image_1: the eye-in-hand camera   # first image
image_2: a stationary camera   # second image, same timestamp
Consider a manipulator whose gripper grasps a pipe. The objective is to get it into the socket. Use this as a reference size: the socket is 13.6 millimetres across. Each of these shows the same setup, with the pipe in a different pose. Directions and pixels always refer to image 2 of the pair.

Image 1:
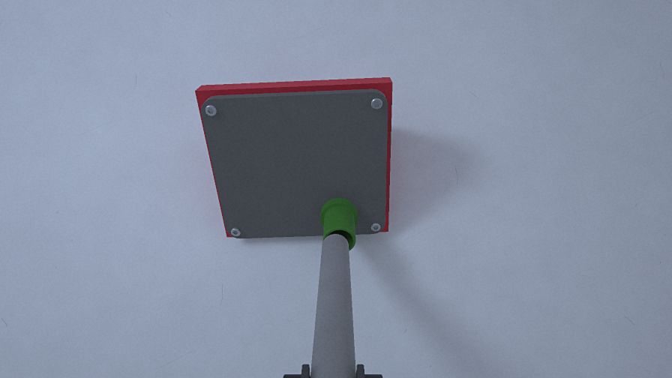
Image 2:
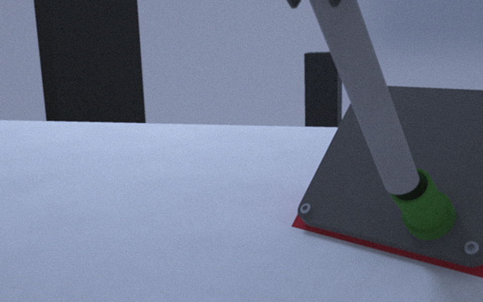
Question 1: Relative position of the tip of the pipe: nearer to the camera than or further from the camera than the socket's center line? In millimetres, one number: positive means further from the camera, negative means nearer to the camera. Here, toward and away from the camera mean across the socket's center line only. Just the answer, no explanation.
1.1

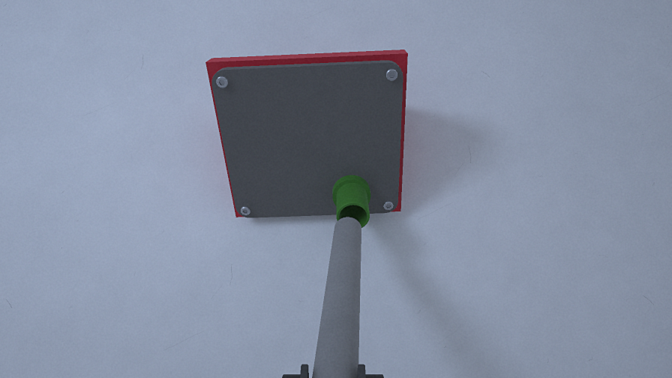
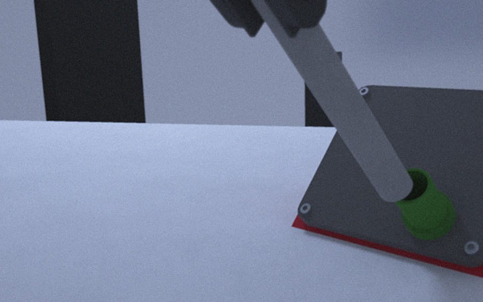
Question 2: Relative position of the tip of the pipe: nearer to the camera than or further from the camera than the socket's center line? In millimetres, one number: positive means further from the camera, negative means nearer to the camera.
-0.8

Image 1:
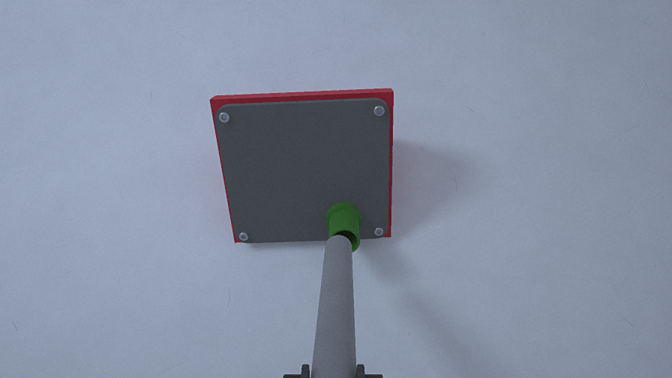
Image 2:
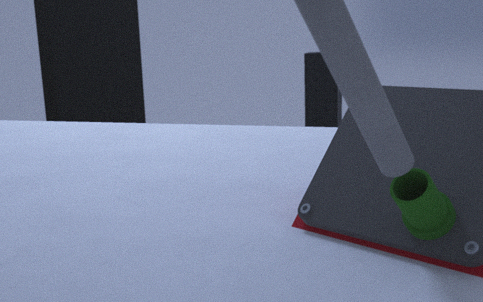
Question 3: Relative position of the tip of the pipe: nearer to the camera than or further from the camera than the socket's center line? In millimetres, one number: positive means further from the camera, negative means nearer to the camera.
4.3

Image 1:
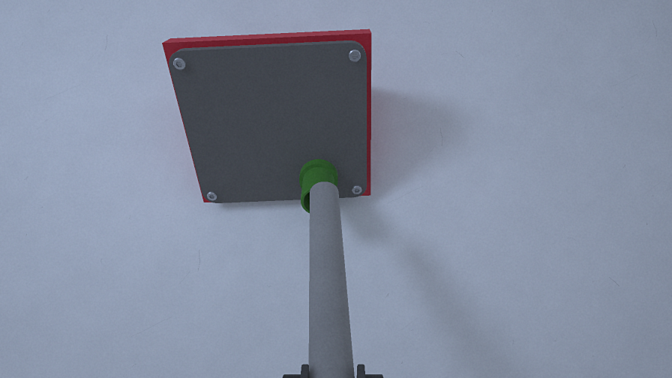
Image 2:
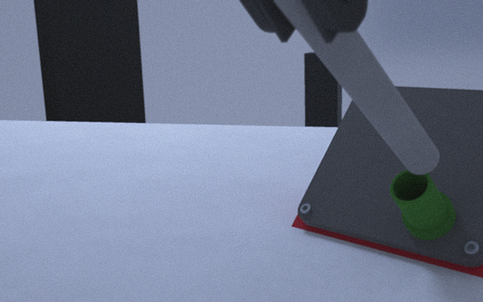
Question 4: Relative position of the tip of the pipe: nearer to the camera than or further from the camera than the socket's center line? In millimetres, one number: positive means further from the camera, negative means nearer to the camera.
3.4

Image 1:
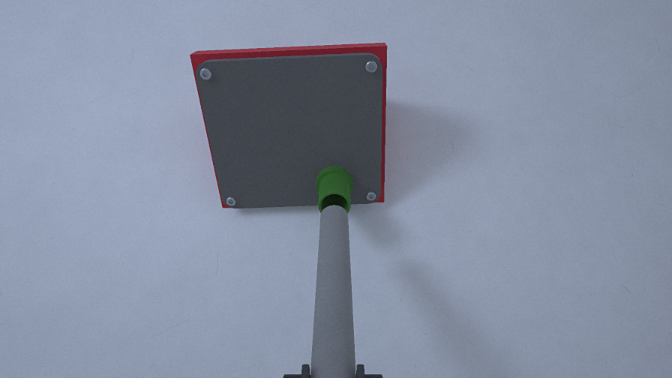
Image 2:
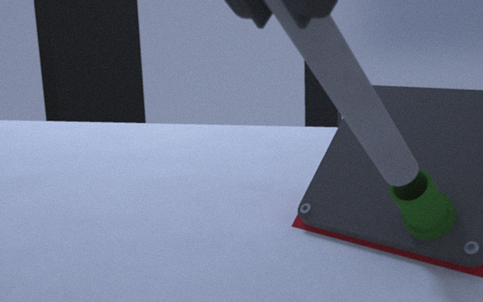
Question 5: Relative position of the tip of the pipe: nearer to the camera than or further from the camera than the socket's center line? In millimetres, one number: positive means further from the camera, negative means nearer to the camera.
0.0
